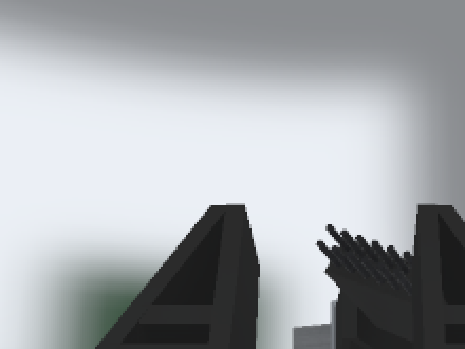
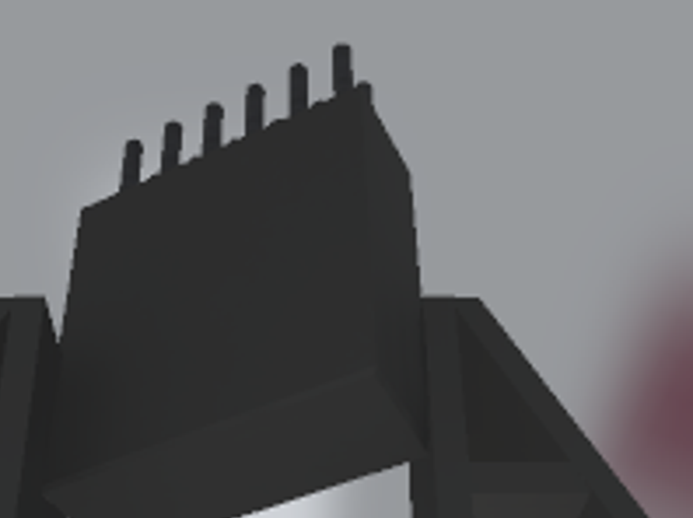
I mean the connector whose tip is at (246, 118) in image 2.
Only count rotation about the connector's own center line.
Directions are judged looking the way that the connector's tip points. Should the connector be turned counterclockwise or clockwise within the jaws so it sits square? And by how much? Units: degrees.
Clockwise, 28°

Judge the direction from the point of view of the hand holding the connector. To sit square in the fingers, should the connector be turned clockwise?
Yes
